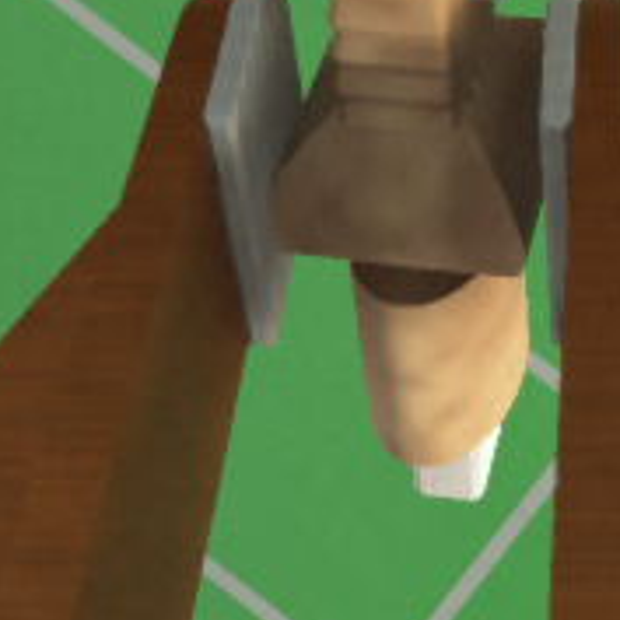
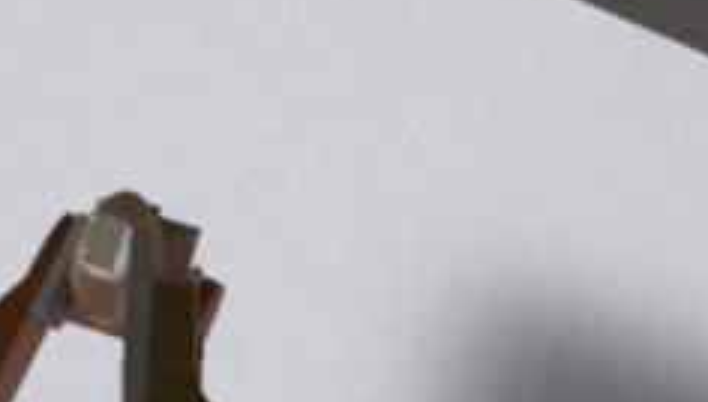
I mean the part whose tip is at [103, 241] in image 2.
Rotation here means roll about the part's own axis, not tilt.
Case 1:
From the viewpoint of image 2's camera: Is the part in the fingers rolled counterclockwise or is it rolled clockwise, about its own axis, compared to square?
Counterclockwise
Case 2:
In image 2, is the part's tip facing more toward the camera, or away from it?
Toward
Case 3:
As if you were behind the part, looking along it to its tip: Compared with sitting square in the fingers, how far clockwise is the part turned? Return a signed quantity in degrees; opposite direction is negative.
+8
